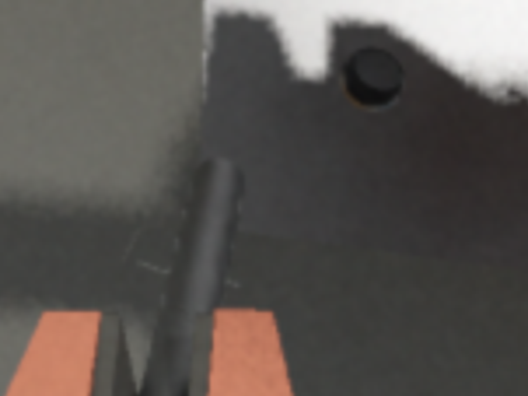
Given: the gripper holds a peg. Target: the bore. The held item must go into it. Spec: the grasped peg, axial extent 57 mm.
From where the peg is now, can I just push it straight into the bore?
No. Tilt the peg's tail end 8° to the left and 8° toward the top of the picture, pivoting on its tip. Shift the peg 10.1 mm to the right and 4.9 mm toward the top of the picture. Then guide it straight in.
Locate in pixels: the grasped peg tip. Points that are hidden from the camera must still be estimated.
[218, 181]
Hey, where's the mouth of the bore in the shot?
[372, 79]
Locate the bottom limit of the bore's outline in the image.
[371, 108]
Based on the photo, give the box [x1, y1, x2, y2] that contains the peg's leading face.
[192, 158, 245, 204]
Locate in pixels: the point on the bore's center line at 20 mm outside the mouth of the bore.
[327, 159]
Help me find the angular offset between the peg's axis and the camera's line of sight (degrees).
30°
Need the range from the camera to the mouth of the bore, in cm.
13.7 cm
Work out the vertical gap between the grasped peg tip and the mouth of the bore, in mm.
13.4 mm
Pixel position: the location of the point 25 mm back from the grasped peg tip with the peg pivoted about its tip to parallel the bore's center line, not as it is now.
[124, 315]
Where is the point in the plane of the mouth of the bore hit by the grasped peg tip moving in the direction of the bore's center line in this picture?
[257, 128]
